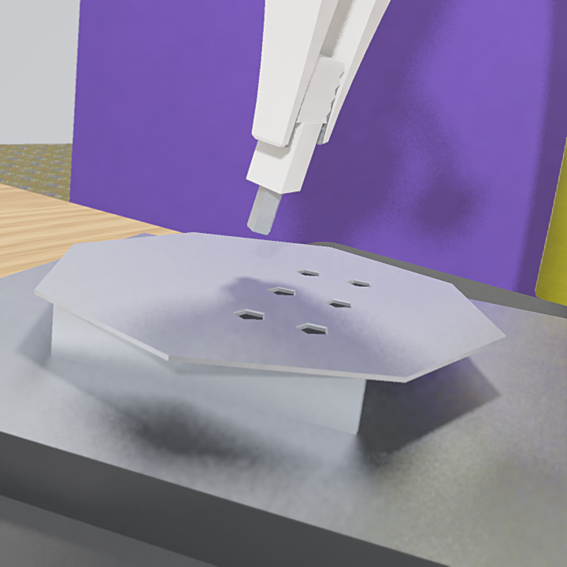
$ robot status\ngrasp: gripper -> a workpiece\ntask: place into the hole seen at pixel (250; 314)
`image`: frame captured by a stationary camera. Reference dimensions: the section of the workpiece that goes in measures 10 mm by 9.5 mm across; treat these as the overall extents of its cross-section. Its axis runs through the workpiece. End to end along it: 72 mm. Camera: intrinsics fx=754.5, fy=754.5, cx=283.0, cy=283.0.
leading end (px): (258, 230)
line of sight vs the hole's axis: 72°
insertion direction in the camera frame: [-0.13, 0.96, 0.26]
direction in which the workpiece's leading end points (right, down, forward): [-0.31, 0.89, 0.32]
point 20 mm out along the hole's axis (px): (256, 258)
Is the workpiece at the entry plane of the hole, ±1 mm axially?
no
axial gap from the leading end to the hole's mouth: 19.0 mm
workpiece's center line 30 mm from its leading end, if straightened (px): (267, 155)
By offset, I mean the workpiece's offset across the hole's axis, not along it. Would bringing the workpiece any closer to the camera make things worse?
No
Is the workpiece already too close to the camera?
No
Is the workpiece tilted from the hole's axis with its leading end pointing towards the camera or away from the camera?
away
